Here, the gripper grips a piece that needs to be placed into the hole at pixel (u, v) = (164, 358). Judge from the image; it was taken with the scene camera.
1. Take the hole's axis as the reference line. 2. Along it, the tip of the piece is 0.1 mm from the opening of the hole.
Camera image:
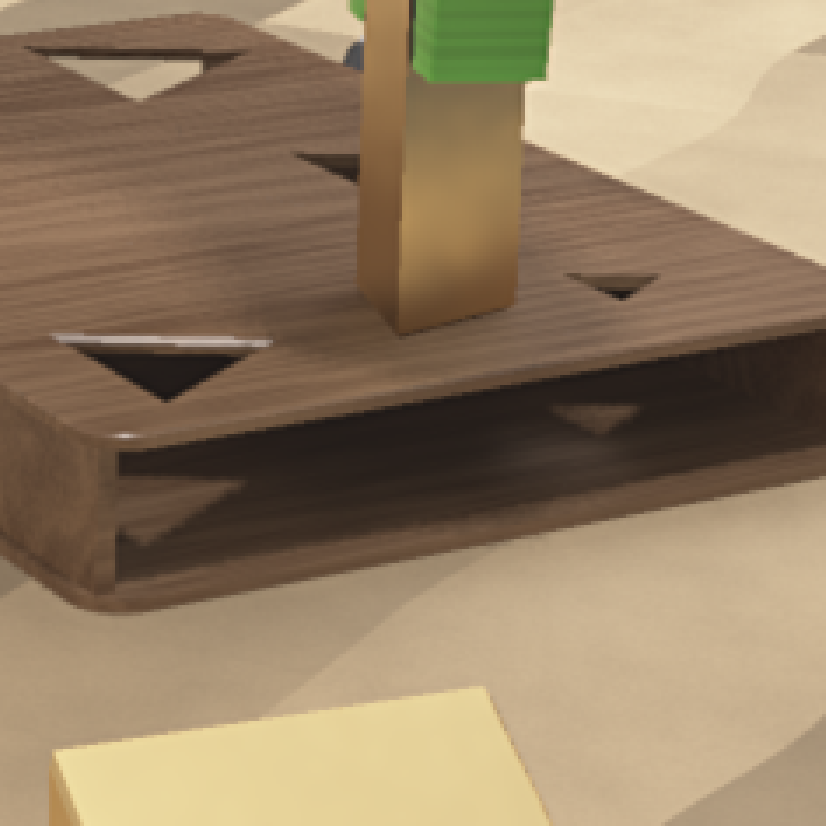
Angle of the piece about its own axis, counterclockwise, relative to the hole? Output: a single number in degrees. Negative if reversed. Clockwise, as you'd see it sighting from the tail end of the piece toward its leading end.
-19.4
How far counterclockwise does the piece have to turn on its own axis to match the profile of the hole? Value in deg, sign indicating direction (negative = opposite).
19.4
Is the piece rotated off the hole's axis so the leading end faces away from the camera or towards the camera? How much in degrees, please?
0.0°
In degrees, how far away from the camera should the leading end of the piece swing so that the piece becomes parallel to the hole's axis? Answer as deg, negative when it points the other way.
0.0
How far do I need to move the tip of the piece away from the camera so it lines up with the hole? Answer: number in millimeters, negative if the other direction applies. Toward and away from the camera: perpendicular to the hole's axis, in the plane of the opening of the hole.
-25.1
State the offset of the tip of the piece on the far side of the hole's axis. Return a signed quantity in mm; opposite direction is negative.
25.1
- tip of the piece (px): (422, 312)
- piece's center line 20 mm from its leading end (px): (427, 182)
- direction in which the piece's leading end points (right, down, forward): [-0.01, 0.98, 0.21]
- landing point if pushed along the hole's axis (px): (422, 313)
